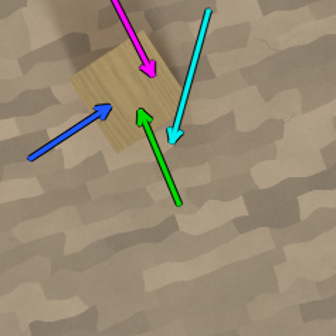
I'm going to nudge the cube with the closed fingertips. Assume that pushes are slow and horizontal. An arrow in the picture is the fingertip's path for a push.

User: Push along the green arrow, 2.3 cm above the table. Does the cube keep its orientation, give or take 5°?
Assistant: Yes
